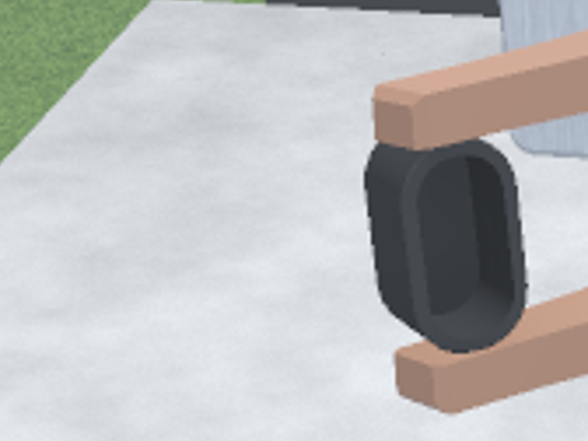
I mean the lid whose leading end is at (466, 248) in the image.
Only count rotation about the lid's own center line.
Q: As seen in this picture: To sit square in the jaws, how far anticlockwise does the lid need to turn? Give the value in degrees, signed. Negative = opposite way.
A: -3
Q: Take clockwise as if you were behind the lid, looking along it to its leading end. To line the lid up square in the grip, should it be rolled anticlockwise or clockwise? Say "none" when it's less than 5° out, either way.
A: none
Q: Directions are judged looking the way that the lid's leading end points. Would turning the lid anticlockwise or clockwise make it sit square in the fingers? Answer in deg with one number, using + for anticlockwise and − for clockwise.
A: 3
